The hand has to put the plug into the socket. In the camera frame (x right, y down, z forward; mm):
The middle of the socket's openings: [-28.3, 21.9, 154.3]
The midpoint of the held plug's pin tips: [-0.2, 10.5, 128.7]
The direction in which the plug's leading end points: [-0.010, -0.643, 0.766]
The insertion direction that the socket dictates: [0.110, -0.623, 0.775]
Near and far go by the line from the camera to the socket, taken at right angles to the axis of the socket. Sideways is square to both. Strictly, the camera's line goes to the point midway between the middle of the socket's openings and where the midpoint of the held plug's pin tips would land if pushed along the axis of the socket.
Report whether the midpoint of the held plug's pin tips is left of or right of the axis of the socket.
Right

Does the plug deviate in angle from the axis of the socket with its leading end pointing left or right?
Left

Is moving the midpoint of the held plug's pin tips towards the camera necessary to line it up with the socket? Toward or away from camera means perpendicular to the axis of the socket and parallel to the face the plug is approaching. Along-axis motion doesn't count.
No
